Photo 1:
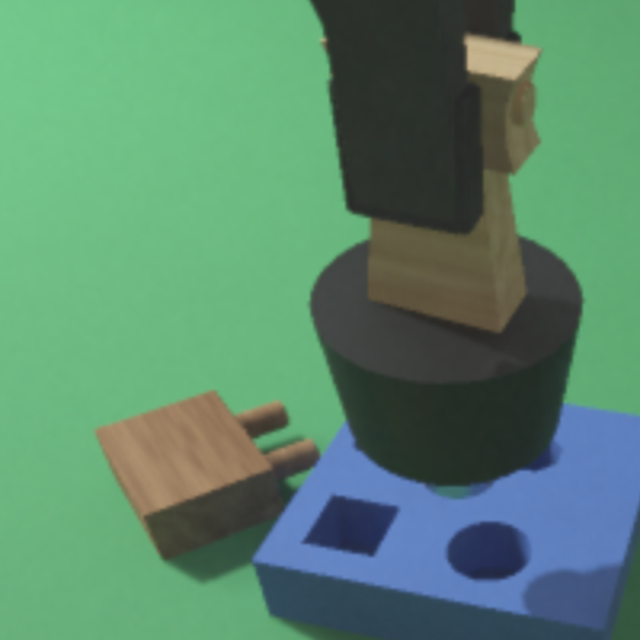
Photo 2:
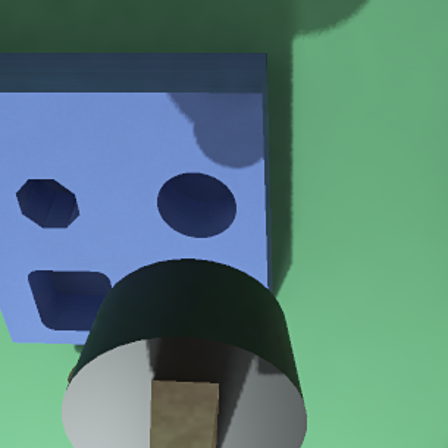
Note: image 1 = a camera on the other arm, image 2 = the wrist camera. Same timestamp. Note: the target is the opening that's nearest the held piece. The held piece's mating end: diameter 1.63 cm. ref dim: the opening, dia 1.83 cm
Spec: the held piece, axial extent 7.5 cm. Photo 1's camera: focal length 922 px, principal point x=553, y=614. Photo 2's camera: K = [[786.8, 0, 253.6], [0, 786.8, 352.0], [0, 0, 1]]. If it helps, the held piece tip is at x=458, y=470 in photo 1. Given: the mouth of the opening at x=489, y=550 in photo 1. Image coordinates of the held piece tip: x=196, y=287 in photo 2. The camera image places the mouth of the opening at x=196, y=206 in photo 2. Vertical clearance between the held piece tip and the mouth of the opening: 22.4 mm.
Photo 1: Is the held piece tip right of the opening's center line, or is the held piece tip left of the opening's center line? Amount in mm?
left, 5 mm
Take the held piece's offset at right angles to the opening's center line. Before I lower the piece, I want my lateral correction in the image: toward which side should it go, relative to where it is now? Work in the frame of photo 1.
The right.
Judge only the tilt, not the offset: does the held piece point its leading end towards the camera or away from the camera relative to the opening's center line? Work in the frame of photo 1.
away
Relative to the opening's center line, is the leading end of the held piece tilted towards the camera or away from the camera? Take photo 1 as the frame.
away
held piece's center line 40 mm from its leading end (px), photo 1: x=447, y=285
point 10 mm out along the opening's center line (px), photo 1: x=487, y=515
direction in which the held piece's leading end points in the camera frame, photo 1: [-0.04, 0.61, 0.79]
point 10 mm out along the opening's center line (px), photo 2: x=191, y=233
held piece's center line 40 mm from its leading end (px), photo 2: x=184, y=433
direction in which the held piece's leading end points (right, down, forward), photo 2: [0.00, -0.70, 0.71]
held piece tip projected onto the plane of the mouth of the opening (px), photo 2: x=207, y=223
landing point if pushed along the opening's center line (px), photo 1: x=465, y=553
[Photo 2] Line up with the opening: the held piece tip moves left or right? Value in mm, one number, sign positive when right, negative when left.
-3
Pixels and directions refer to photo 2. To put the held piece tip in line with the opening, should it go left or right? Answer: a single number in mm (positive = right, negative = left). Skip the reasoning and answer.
-3
